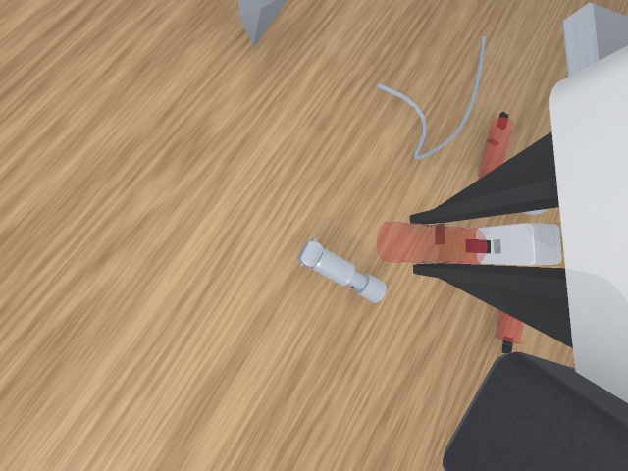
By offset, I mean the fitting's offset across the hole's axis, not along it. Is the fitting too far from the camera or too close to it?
Too close to the camera, by 3 mm.
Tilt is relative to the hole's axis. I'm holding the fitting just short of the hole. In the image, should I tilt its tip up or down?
Up
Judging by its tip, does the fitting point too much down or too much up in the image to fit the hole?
down
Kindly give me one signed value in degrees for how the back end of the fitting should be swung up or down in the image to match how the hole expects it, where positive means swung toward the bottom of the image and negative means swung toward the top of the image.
+2.7°
